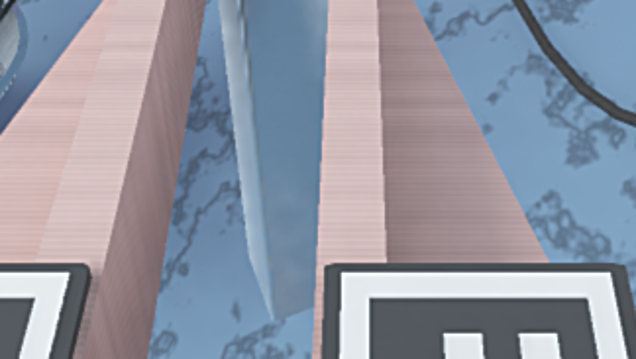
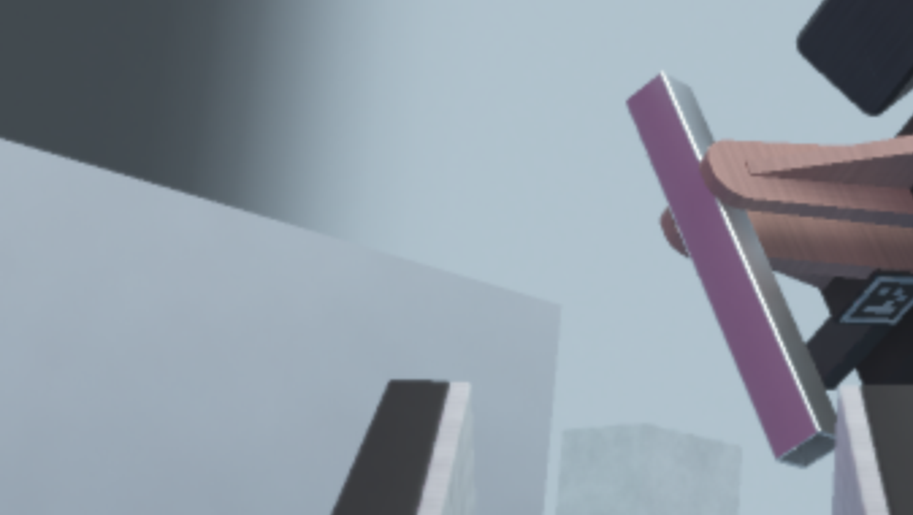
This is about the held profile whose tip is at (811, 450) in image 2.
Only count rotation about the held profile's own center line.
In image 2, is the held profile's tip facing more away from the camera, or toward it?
Toward
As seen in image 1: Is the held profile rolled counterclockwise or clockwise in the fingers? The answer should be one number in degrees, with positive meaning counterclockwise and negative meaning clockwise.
22
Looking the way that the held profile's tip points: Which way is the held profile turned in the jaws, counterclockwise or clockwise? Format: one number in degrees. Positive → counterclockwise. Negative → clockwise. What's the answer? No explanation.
22
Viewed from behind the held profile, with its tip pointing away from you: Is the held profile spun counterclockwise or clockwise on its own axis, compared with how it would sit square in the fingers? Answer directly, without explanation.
Counterclockwise
